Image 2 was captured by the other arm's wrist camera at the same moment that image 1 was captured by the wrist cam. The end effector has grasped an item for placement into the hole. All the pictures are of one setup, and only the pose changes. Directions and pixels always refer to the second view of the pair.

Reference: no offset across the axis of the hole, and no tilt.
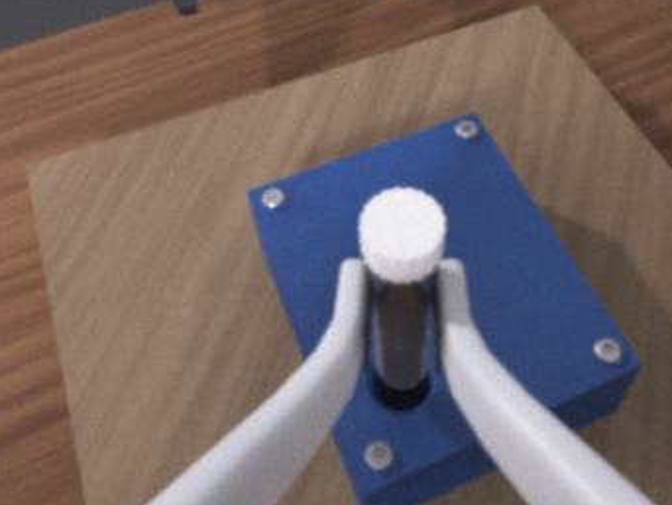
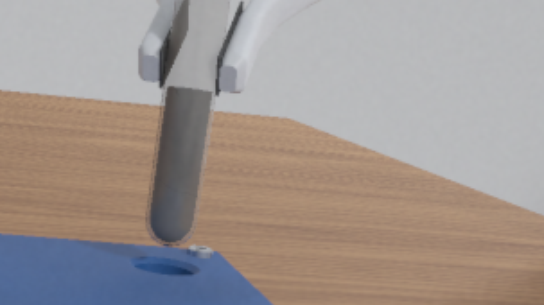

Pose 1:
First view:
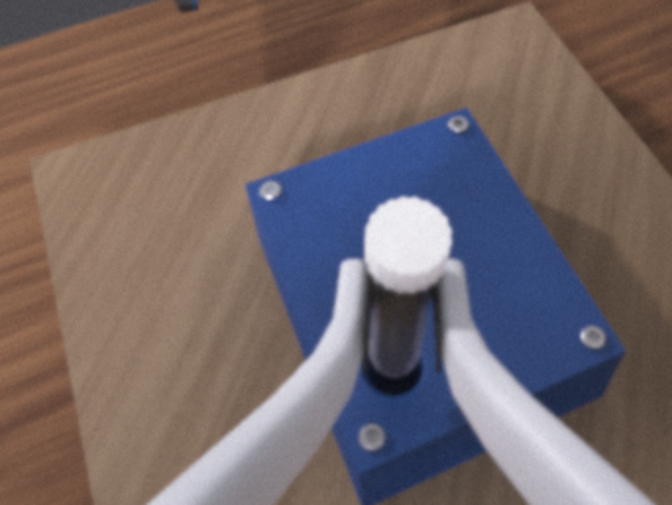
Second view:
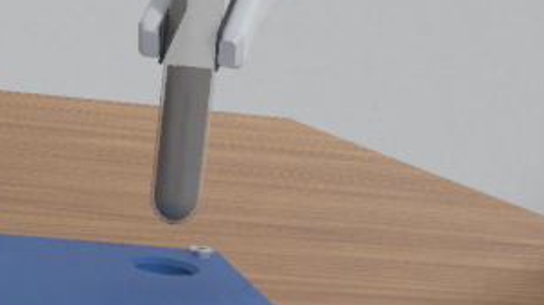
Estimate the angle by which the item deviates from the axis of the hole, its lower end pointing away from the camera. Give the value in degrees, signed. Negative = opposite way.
-5
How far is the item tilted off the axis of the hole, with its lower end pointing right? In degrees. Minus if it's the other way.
2
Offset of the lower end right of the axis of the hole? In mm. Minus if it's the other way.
0
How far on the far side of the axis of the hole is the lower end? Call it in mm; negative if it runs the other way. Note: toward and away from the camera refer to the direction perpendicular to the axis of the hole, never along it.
2
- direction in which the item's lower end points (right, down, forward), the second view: [-0.09, 0.97, 0.23]
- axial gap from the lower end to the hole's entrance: 9 mm

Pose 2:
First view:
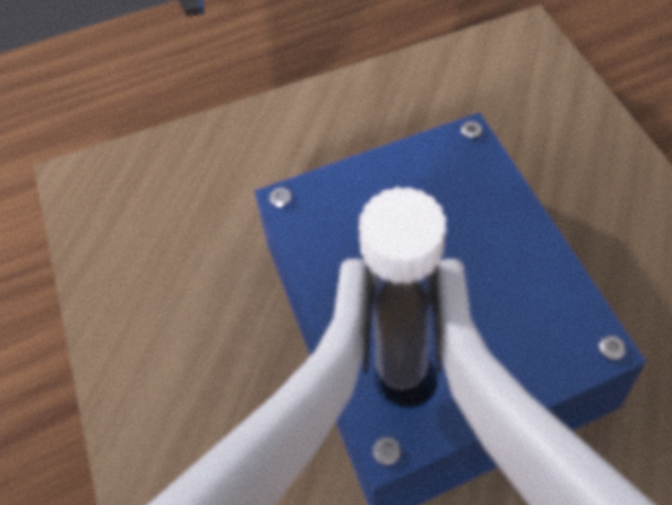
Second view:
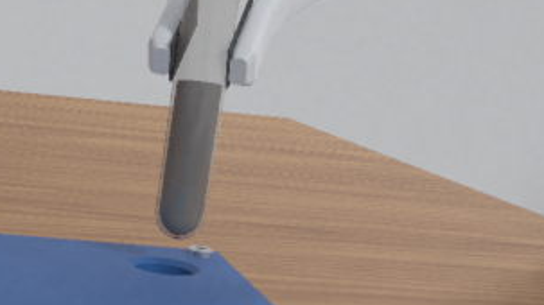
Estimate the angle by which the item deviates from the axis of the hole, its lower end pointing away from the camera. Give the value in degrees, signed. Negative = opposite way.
0
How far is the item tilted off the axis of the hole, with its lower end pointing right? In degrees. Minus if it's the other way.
0
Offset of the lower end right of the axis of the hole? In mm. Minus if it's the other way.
2
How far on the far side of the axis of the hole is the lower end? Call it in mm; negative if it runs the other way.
1
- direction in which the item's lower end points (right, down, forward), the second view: [-0.11, 0.94, 0.31]
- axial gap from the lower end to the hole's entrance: 6 mm

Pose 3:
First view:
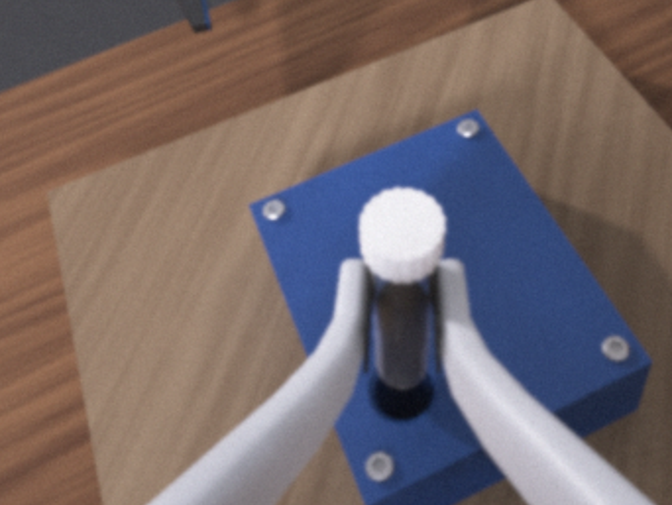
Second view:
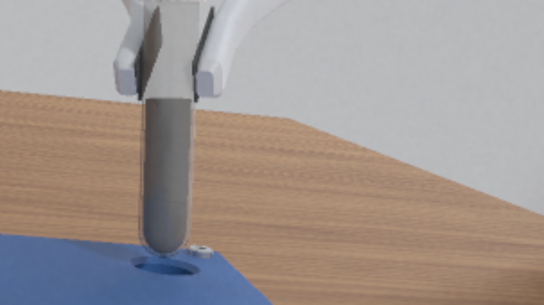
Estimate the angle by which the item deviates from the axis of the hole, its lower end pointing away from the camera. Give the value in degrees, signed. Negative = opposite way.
-1
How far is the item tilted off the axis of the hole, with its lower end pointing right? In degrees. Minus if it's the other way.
6
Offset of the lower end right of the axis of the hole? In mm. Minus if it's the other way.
0
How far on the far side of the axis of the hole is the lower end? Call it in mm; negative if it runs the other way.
-3
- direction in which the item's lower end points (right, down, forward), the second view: [-0.01, 0.96, 0.28]
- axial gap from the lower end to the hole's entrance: 2 mm

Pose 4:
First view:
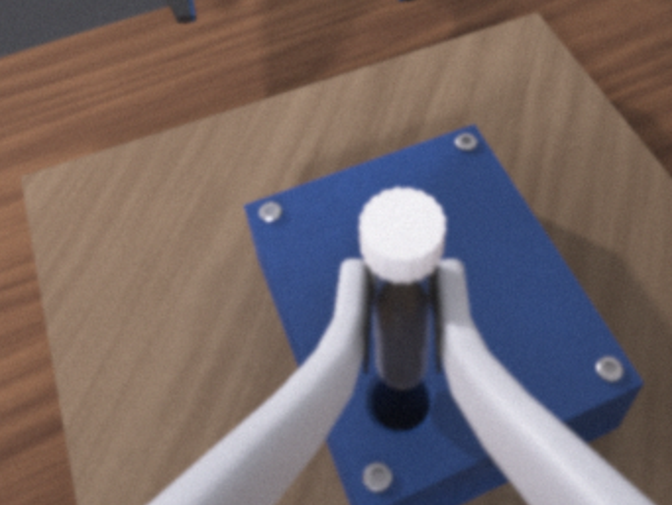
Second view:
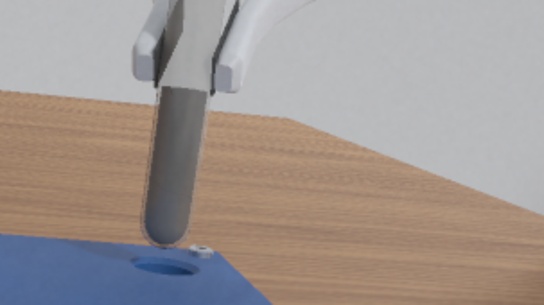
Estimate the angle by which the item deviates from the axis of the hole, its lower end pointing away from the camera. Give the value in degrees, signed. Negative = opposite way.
0
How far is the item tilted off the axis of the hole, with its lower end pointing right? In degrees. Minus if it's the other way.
0
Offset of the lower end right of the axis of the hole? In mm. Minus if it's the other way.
-1
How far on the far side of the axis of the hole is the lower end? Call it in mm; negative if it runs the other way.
-4
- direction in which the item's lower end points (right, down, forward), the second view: [-0.11, 0.94, 0.31]
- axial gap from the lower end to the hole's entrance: 5 mm

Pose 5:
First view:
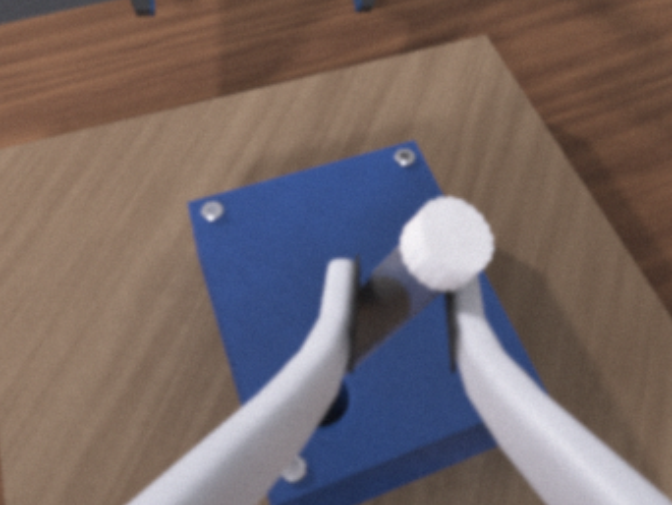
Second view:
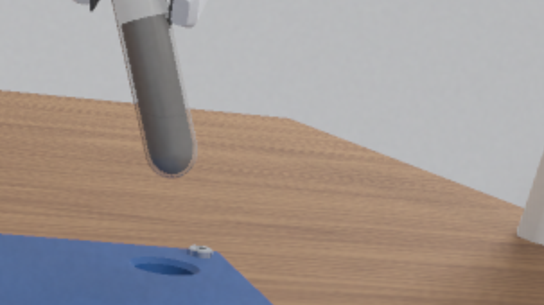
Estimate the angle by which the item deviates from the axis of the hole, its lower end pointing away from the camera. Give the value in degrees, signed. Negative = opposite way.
-4
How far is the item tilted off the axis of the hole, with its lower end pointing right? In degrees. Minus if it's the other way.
20
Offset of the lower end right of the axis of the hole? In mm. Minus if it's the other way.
0
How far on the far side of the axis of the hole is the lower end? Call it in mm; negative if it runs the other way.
0
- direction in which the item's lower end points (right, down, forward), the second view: [0.23, 0.95, 0.20]
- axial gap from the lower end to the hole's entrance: 19 mm
